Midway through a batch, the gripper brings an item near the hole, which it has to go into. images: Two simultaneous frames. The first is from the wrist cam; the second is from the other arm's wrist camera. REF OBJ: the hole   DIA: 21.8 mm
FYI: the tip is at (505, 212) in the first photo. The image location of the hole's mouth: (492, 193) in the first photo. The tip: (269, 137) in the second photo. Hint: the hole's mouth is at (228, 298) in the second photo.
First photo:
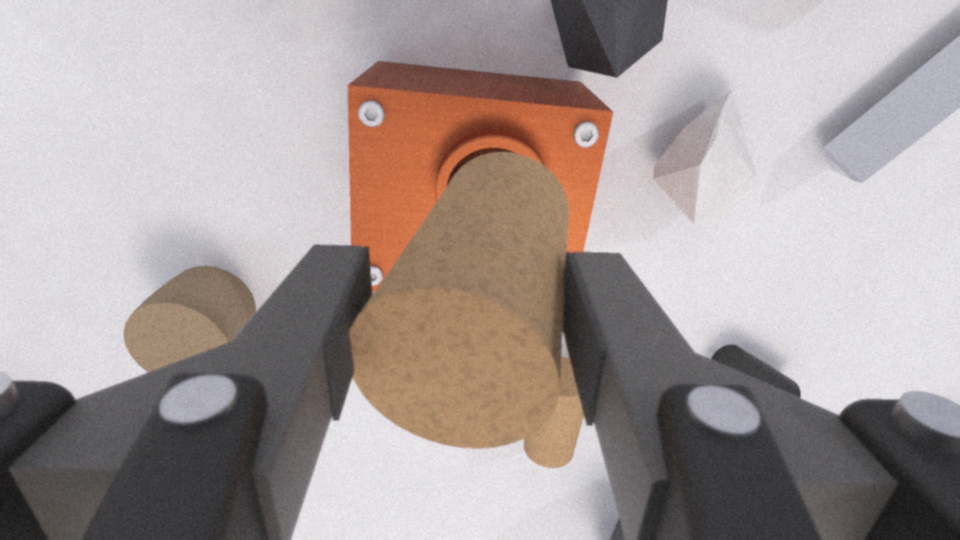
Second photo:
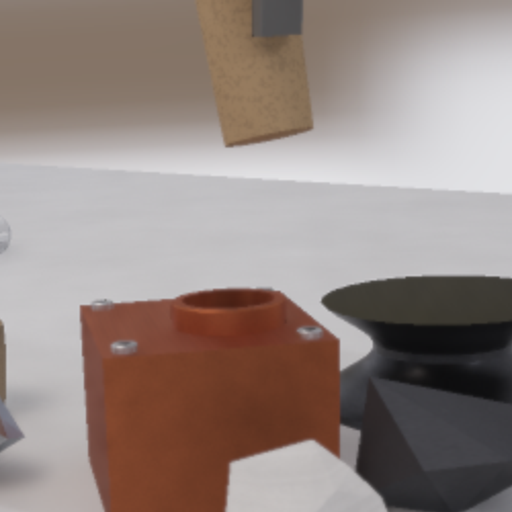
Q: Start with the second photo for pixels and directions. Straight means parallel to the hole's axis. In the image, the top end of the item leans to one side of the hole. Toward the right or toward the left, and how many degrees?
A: Toward the left, 8.5°
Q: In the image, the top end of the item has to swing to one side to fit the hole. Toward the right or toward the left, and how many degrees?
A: Toward the right, 8.5°
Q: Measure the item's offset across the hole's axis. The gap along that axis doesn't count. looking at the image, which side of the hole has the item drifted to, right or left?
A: right
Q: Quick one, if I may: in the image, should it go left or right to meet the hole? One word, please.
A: left
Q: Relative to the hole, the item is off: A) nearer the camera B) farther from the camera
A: B
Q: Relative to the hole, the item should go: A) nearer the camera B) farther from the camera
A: A
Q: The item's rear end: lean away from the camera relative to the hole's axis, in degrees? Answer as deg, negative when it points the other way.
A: 9.8
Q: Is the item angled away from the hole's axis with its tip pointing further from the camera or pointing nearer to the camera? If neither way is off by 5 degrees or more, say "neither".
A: Nearer
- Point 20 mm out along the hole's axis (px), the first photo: (495, 229)
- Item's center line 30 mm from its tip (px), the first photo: (465, 331)
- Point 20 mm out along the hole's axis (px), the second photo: (226, 212)
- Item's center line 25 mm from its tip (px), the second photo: (250, 24)
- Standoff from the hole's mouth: 36.1 mm
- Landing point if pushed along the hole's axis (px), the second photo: (271, 295)
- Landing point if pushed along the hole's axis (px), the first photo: (497, 150)
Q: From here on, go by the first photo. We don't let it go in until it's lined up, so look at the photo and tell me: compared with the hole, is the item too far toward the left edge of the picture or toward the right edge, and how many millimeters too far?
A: Toward the right edge, 2.1 mm
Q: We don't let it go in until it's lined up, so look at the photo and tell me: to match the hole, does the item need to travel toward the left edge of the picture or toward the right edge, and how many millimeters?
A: Toward the left edge, 2.1 mm
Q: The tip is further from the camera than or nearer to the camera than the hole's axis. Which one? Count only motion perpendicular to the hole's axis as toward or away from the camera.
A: Nearer
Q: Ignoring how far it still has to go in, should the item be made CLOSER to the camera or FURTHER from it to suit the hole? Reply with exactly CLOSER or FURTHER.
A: FURTHER
